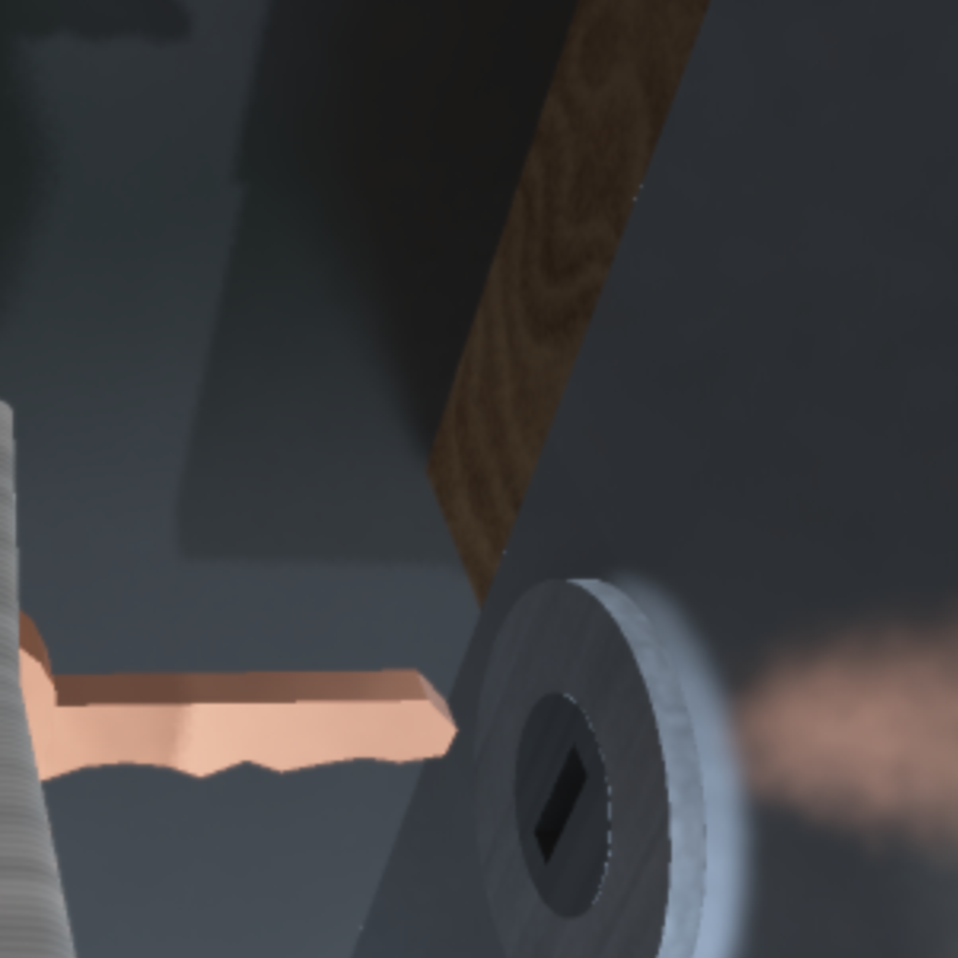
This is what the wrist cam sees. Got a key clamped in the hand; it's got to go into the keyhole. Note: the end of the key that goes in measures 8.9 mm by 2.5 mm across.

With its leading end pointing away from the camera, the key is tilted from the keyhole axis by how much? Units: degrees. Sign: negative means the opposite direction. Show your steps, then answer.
If it were straight, the key would be seen about 69° from end-on
It's seen about 65° from end-on
Its rear end leans 69 - 65 = 4° towards the camera, so its leading end points away from the camera
=> 4

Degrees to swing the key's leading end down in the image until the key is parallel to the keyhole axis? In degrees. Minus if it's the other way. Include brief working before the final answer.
Leading end at (444, 727)
20 mm back along its center line: (157, 732)
If it were straight, that would be at (151, 723)
The difference has a component of 9.2 px down in the image
At about 15.57 px/mm, that's 9.2 / 15.57 = 0.6 mm
Its rear end leans asin(0.6 / 20) = 2° that way, so its leading end points up in the image
=> 2

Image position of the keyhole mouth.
(560, 804)

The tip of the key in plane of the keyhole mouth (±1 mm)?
No

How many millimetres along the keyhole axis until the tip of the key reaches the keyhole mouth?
8.3 mm

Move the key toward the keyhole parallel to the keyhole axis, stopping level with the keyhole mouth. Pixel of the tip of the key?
(562, 728)

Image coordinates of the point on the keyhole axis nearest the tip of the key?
(442, 803)
